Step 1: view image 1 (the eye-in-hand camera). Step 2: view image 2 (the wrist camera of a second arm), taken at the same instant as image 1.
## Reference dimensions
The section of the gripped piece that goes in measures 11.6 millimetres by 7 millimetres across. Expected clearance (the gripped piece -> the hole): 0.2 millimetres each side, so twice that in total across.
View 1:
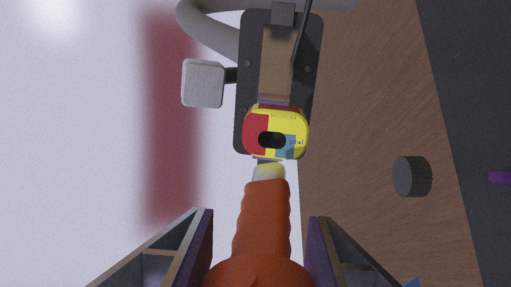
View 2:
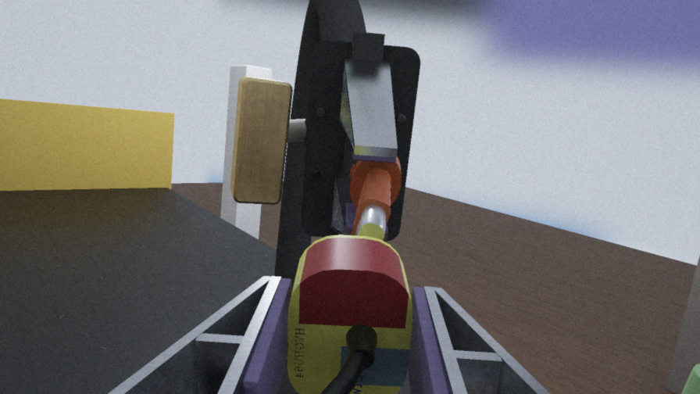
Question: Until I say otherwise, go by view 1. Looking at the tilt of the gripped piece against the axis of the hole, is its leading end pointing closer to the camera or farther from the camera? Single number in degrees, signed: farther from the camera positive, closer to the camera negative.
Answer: -5
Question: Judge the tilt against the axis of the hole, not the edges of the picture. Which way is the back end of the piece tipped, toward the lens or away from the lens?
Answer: Away from the lens
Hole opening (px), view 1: (271, 140)
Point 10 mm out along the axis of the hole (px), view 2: (359, 270)
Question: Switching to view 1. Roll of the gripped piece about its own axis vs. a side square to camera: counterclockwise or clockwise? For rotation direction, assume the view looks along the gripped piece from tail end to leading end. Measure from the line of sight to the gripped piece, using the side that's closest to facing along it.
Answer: Counterclockwise
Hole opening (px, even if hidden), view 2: (359, 292)
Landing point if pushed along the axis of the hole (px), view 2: (373, 293)
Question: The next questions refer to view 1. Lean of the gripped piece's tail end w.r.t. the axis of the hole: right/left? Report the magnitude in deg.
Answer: 0°
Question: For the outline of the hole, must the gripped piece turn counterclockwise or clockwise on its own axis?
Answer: Clockwise
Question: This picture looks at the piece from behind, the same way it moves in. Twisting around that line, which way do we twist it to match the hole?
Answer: Clockwise.
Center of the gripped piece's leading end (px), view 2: (368, 241)
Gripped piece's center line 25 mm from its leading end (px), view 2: (372, 210)
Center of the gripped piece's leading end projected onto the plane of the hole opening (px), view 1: (271, 146)
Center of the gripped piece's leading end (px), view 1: (269, 171)
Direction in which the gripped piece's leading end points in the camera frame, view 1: [0.09, -0.39, 0.92]
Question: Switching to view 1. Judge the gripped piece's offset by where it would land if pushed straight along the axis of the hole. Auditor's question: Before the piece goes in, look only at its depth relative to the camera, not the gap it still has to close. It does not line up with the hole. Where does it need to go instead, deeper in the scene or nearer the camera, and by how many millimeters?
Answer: Nearer the camera, 3.0 mm
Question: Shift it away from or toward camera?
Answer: Toward
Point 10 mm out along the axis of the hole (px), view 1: (271, 147)
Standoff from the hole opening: 27.4 mm
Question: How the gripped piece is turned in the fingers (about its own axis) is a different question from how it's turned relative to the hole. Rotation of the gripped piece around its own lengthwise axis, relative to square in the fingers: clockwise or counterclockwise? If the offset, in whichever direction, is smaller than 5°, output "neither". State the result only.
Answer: Counterclockwise
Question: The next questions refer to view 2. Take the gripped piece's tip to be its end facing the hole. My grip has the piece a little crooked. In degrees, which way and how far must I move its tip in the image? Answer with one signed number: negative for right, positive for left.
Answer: -5°
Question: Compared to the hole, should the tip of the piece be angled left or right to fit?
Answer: Right.
